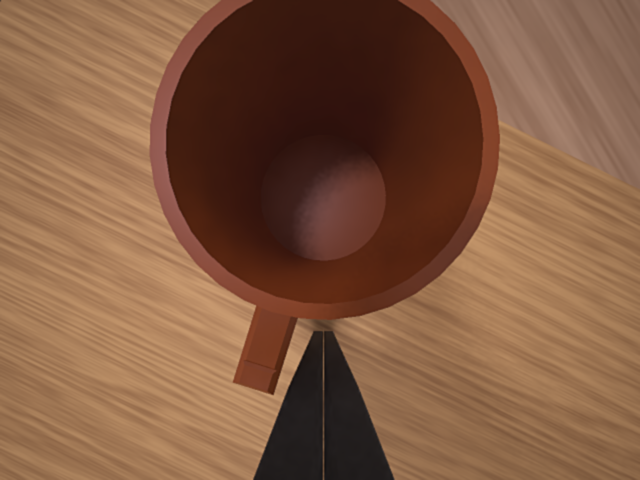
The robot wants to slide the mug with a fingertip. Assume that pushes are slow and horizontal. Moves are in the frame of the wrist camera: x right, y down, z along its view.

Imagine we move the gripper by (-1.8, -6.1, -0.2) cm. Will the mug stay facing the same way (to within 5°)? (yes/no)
no

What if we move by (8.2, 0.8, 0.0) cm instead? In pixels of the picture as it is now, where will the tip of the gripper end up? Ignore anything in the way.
(473, 349)
